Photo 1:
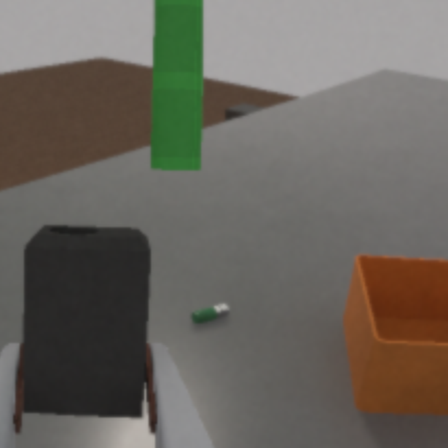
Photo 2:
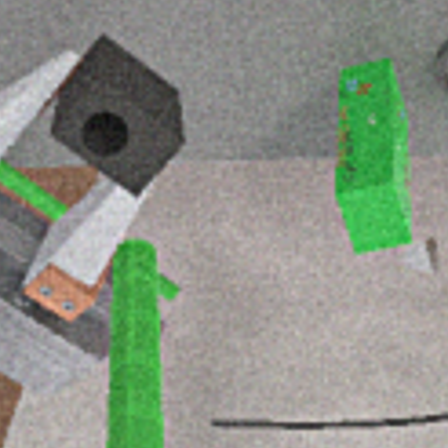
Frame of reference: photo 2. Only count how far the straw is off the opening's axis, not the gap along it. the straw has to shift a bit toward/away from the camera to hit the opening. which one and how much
toward, 23.1 mm
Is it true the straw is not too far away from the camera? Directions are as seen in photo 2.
No
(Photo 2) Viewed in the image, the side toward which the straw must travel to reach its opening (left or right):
Left
